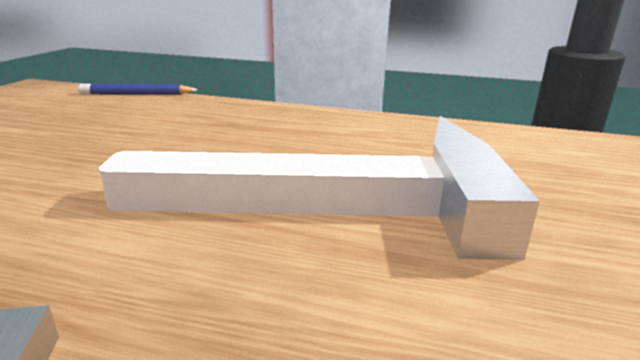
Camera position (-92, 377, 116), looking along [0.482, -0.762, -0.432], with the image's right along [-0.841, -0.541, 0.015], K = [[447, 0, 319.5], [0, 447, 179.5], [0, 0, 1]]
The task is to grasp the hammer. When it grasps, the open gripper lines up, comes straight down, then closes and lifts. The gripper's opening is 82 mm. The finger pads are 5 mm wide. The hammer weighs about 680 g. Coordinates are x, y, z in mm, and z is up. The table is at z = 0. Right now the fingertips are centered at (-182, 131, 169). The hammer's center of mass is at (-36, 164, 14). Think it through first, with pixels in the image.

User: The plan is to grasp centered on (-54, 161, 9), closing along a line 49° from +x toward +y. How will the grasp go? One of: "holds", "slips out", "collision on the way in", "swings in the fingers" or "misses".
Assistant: Open fingertips: (411, 210) and (549, 190)
Their height above the table: 9 mm
Way in: clear.
The fingers overlap it by 21 mm from their tips.
Width at the pads: 31 mm
Once gripped, the pads press on it about 10° from head-on.
Weight: about 680 g
Center of mass: (448, 183), 14 mm horizontally from the middle of where it's gripped
The pads can hold that.
Answer: holds
